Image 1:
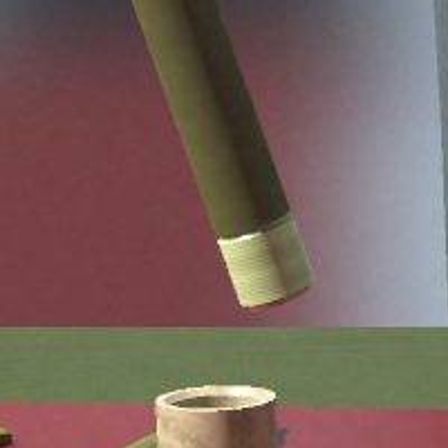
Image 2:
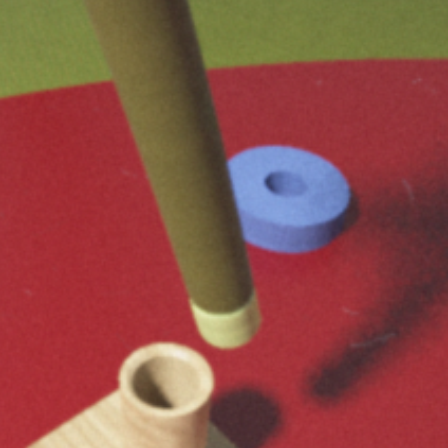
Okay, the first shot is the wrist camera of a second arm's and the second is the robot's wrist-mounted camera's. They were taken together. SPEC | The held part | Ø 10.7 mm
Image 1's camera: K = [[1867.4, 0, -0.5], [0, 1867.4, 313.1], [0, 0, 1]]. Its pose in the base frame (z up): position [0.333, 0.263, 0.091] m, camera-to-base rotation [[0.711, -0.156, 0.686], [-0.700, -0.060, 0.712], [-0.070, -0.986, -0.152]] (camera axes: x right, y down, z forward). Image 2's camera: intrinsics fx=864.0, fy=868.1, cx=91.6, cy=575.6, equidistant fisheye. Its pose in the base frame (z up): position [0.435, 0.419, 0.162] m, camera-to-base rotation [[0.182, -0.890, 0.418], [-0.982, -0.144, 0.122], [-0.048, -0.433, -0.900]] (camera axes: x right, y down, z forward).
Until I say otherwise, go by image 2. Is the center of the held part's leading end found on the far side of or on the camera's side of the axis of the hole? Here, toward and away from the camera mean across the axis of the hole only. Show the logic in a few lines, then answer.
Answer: Image 2: leading end at (230, 323), hole at (166, 378)
Image 1: leading end at (279, 298), hole at (215, 398)
Let g be the gap along the axis, d the offset away from image 2's camera, and s the offset to the right in image 2
s ≈ 10.5 mm
In image 2 it looks 10.1 mm out along the axis: 0.63 g + 0.78 d - 0.04 s = 10.1
In image 1 it looks 13.3 mm out along the axis: 0.98 g + 0.16 d - 0.12 s = 13.3
Solving: g = 14.6 mm, d = 1.7 mm
Final answer: far side
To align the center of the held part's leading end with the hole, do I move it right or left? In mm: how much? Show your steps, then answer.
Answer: Leading end at (230, 323), hole at (166, 378)
Gap along the axis ≈ 14.6 mm
Pushed straight in, it lands at (223, 376)
Its miss has a component of 57.3 px right
Scale that way ≈ 5.43 px/mm
Offset = 57.3 / 5.43 = 10.6 mm
Final answer: 10.6 mm left
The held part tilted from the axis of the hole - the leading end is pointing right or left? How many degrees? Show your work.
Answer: Leading end at (230, 323)
50 mm back along its center line: (173, 119)
If it were straight, that would be at (256, 71)
The difference has a component of 80.5 px left
At about 7.96 px/mm, that's 80.5 / 7.96 = 10.1 mm
Its back end leans asin(10.1 / 50) = 12° that way, so its leading end points right
Final answer: 12° right
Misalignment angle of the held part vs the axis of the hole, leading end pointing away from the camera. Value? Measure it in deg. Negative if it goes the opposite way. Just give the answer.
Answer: 12
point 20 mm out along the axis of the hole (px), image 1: (208, 258)
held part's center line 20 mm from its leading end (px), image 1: (231, 162)
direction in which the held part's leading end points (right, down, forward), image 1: [0.35, 0.92, 0.15]
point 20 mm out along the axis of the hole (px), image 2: (168, 303)
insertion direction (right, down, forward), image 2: [0.05, 0.43, 0.90]
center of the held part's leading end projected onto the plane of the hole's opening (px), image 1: (284, 401)
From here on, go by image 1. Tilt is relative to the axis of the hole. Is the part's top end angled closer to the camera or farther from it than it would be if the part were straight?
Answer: It's angled closer to the camera.
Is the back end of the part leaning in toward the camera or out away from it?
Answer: toward
